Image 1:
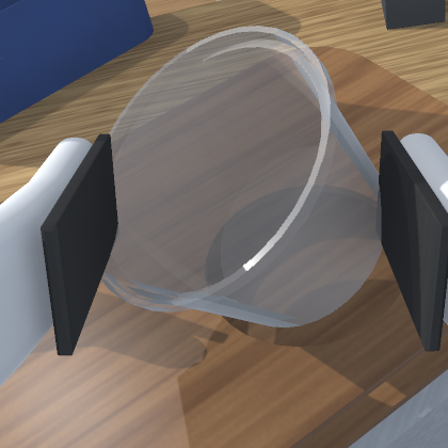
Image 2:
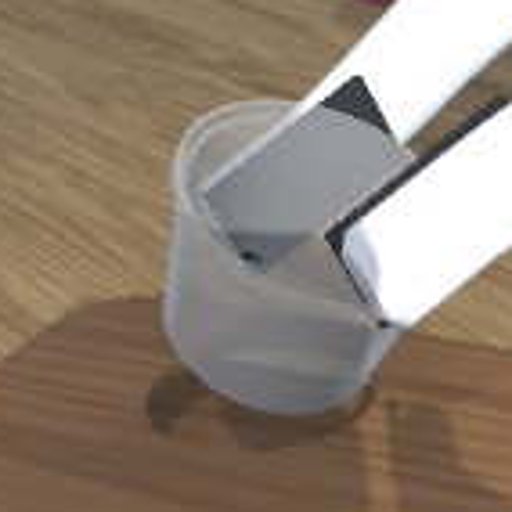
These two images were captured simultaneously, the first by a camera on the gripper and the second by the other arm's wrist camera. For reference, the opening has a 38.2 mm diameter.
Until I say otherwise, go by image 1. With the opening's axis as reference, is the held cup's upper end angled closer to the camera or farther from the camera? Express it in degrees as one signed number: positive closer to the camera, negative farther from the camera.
11
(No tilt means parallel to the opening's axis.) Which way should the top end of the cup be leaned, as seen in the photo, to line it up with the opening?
Right
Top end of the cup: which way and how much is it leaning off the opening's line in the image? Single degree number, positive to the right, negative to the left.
-26°
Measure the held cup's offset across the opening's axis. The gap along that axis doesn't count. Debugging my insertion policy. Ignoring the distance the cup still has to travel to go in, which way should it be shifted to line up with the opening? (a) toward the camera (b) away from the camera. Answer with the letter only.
b
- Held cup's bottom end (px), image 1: (297, 230)
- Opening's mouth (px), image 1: (304, 257)
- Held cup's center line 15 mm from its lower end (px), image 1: (248, 195)
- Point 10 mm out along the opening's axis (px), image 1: (297, 221)
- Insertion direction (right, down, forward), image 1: [0.18, 0.71, 0.68]
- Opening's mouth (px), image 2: (260, 393)
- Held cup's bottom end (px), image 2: (267, 333)
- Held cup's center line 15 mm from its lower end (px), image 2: (295, 265)
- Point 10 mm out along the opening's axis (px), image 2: (254, 337)
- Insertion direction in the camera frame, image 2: [0.09, 0.84, 0.54]
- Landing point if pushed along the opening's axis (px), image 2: (273, 389)
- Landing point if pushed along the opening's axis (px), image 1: (305, 267)
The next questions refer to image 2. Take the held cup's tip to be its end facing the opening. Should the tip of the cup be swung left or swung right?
It should be swung right.
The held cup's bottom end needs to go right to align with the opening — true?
No
